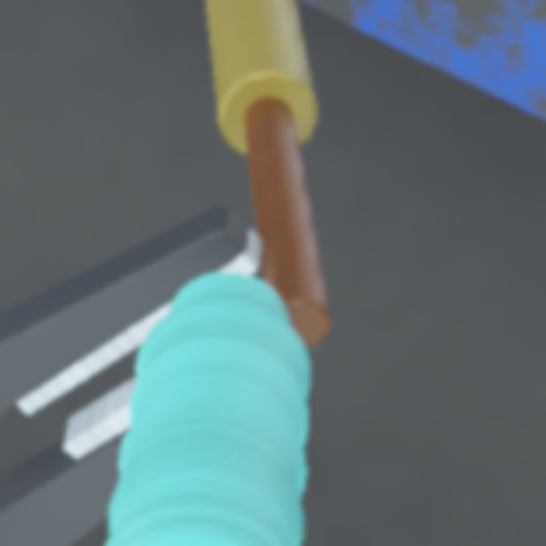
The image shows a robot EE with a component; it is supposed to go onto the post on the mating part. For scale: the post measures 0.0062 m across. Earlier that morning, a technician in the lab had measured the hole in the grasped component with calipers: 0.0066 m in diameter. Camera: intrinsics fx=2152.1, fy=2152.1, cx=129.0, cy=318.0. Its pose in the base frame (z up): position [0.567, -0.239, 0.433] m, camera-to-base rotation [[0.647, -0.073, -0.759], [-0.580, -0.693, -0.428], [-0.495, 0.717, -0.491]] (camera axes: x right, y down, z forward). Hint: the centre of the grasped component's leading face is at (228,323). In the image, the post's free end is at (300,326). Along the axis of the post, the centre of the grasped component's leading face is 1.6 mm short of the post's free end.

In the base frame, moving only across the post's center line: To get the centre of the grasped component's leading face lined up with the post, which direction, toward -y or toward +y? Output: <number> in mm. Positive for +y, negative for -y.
-5.5

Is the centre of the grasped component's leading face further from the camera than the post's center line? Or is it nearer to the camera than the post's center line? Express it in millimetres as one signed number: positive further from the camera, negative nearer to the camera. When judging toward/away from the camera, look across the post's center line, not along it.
-2.4

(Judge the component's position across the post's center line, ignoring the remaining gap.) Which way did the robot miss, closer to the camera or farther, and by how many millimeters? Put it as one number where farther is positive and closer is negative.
-2.4 mm

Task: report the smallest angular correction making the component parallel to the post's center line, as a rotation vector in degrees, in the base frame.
[4, 4, -3]

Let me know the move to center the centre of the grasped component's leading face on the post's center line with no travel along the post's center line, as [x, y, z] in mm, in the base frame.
[4.2, -5.5, -3.3]

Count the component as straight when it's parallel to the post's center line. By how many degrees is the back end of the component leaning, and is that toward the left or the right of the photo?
6°, toward the left.

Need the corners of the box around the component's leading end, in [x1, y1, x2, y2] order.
[168, 270, 289, 375]

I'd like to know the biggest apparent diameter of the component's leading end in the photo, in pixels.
121

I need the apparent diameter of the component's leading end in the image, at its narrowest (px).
104

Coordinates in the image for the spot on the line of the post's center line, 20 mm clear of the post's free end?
(317,436)

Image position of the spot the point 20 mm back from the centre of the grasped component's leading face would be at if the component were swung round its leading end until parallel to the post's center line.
(240,434)

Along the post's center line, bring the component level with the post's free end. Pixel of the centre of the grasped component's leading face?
(228,315)

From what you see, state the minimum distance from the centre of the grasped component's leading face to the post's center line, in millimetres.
7.6

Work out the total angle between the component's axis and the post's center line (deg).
6
